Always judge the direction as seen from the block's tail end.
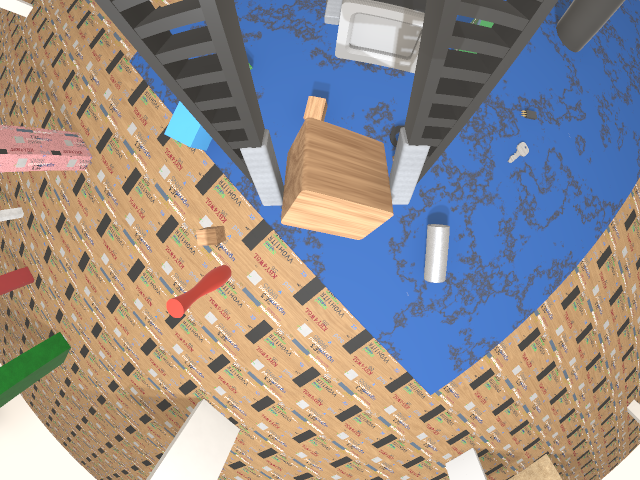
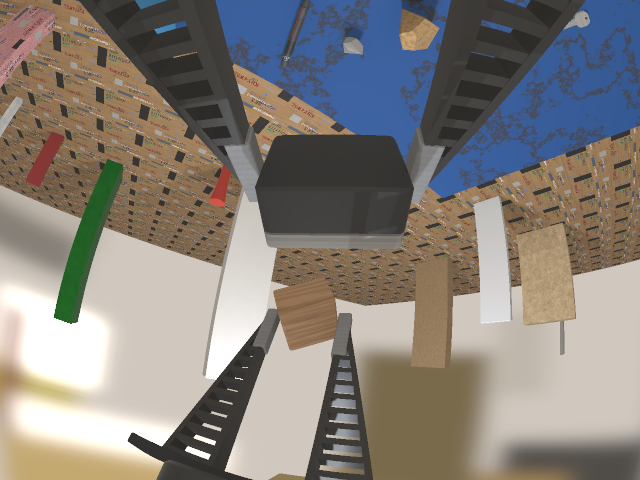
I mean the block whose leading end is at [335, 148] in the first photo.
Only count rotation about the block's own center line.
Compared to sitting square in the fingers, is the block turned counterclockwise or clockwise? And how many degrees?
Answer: clockwise, 26°
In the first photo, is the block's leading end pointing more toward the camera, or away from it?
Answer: away
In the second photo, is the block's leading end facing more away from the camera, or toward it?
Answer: toward
